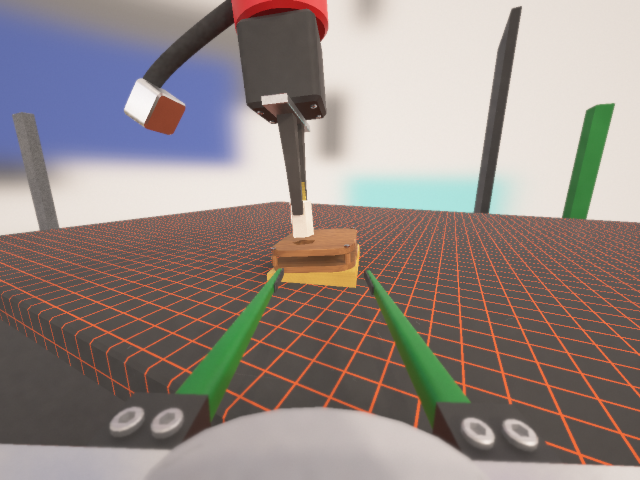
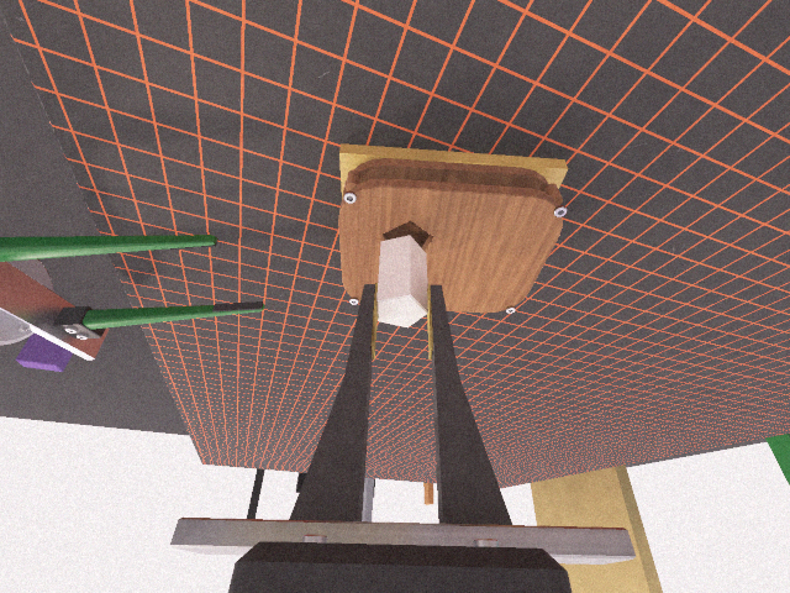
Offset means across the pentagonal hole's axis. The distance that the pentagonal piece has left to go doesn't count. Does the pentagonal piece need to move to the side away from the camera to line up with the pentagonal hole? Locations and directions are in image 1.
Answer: Yes
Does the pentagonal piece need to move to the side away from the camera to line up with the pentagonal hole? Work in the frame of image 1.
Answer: Yes
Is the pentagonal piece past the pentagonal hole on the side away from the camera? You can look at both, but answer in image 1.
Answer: No
